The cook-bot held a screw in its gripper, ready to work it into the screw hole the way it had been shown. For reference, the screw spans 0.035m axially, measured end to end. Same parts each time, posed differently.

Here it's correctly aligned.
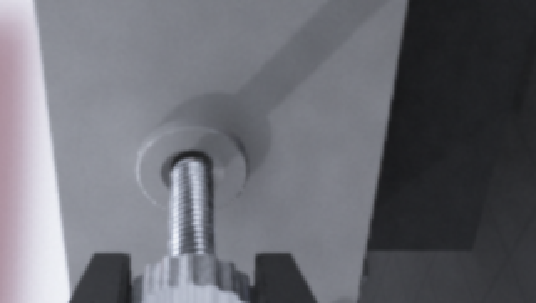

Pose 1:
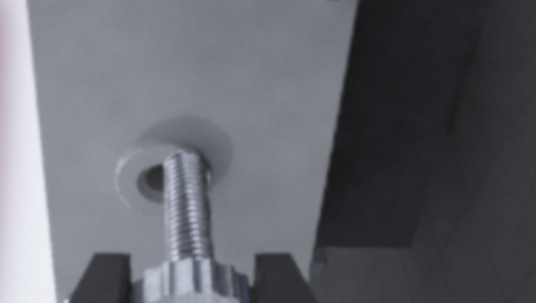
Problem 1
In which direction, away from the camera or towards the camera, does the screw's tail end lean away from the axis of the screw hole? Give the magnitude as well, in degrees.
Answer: 3° away

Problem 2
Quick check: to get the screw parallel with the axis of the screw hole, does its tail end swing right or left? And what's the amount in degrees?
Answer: 1° left

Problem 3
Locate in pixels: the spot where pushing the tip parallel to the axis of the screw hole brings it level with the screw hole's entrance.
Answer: (185, 118)

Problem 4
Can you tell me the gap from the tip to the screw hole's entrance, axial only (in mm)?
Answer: 14.2

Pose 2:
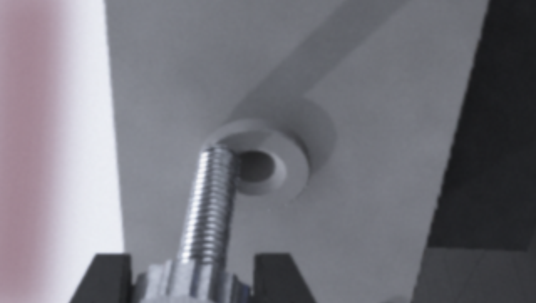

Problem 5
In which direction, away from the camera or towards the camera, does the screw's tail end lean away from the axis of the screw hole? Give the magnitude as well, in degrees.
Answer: 5° away

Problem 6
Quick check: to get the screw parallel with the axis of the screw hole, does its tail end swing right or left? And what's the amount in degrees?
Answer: 6° right

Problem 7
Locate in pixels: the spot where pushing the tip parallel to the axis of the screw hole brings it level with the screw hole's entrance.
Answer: (219, 156)

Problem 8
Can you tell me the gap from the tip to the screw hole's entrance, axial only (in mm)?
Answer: 0.7

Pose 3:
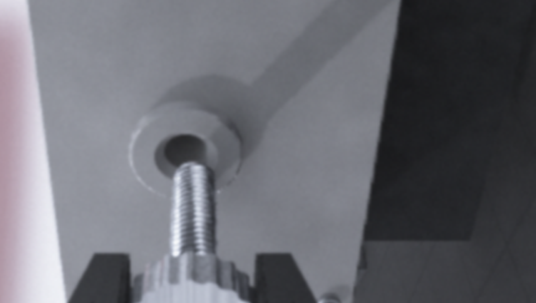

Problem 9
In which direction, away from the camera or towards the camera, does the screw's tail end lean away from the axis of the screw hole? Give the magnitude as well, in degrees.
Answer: 2° towards

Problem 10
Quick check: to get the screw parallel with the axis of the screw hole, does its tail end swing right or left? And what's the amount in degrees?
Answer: 1° right

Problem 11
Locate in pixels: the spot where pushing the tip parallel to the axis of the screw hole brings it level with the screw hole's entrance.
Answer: (195, 176)

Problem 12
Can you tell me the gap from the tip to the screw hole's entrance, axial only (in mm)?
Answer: 0.3

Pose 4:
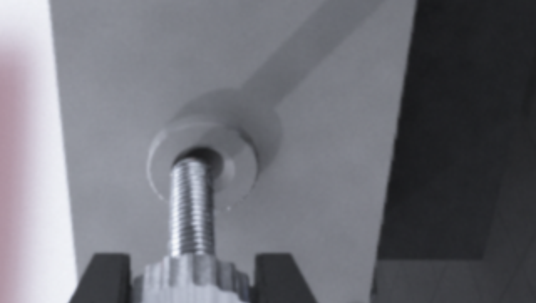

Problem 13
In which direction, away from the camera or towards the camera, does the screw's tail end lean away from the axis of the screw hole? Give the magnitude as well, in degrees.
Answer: 3° away

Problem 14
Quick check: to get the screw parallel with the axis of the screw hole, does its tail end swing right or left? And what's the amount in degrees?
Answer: 0°

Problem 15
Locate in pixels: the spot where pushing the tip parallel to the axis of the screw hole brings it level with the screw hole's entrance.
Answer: (192, 172)

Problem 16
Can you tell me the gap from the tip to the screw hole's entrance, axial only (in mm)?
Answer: 0.5
